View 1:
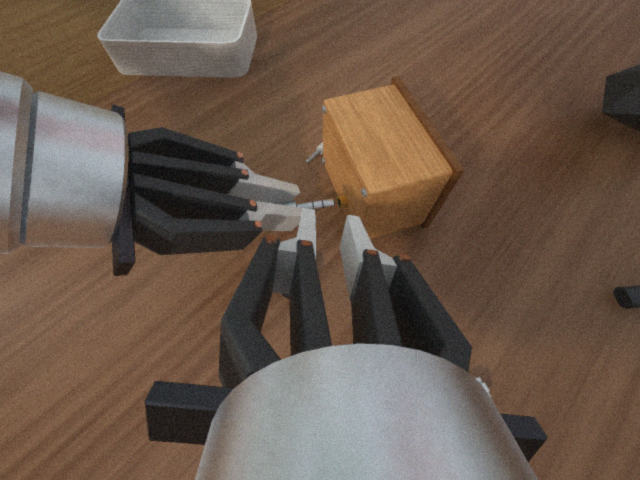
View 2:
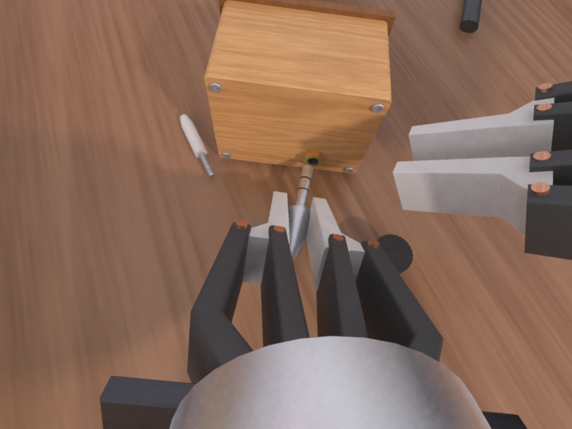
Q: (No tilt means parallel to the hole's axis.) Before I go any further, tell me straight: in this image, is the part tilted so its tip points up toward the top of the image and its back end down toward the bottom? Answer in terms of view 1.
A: No
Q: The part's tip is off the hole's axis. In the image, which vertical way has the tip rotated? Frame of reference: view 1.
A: Down
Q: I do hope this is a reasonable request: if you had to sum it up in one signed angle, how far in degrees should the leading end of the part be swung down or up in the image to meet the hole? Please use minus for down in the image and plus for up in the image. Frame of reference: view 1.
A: +5.9°
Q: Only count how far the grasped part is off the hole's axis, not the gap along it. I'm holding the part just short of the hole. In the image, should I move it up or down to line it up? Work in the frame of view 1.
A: down
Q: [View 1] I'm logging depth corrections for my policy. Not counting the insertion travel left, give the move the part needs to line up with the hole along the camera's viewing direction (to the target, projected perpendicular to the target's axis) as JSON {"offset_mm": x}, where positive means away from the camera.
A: {"offset_mm": -2.5}
